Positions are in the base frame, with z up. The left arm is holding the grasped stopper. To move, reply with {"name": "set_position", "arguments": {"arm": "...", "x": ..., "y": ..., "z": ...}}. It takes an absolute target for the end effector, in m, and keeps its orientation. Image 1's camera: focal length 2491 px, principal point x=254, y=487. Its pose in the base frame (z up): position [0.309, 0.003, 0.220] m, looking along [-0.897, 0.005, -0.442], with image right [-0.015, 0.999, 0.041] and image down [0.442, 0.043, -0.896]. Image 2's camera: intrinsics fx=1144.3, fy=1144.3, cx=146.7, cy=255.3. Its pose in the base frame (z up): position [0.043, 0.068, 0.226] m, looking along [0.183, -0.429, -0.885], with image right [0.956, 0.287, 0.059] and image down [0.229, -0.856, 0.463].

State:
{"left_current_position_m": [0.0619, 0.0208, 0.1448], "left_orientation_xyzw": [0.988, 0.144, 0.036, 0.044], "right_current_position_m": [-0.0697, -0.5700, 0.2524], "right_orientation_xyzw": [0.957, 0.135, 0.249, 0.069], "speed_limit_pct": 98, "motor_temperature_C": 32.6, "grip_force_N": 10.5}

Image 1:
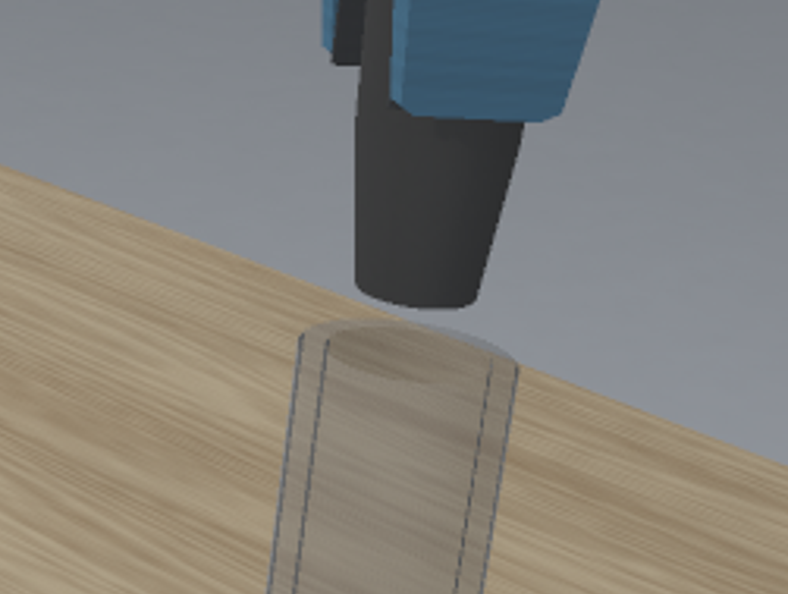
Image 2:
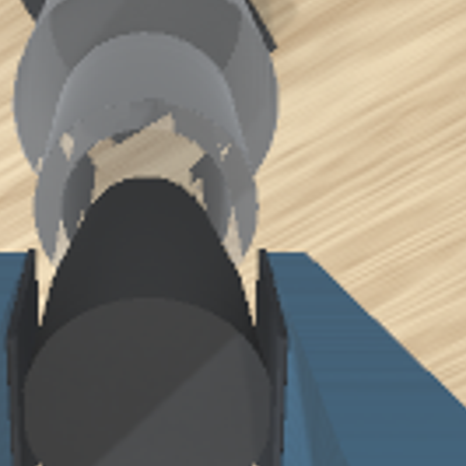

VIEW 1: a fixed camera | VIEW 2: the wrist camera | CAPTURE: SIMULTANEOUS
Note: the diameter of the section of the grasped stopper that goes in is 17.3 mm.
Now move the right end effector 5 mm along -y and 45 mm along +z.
{"name": "set_position", "arguments": {"arm": "right", "x": -0.0697, "y": -0.5750, "z": 0.2974}}

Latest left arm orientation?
[0.988, 0.144, 0.036, 0.044]

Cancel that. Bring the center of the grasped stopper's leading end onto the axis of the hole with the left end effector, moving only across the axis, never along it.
{"name": "set_position", "arguments": {"arm": "left", "x": 0.0618, "y": 0.0210, "z": 0.1448}}
